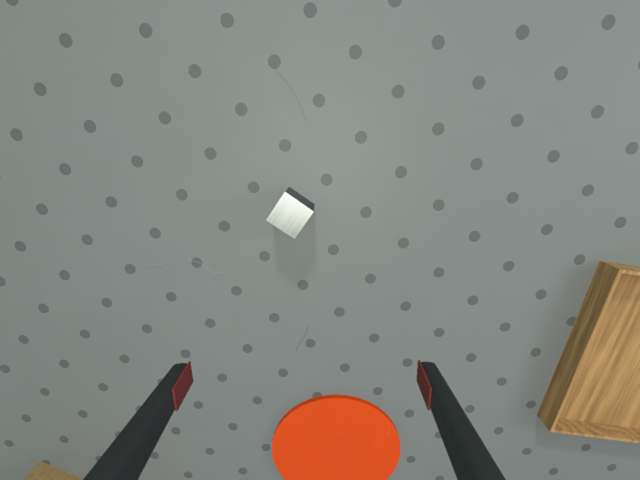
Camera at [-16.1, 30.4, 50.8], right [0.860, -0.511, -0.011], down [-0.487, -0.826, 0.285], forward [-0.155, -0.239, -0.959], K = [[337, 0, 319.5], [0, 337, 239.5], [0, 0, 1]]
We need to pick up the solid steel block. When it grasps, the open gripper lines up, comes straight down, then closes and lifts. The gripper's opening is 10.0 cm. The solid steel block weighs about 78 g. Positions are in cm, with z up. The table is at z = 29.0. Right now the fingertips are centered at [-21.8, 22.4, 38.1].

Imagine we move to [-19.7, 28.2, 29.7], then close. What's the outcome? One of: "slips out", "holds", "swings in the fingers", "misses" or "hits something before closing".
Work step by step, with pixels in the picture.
Open fingertips: [213, 203] and [370, 201]
Their height above the table: 0.7 cm
Way in: clear.
The fingers overlap it by 1.7 cm from their tips.
Width at the pads: 2.6 cm
Once gripped, the pads press on it about 10° from head-on.
Weight: about 78 g
Center of mass: [291, 211], 0.5 cm horizontally from the middle of where it's gripped
The pads can hold that.
Answer: holds

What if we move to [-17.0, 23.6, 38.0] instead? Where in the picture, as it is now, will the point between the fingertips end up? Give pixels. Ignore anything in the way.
[388, 298]

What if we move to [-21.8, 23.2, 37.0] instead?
[296, 342]
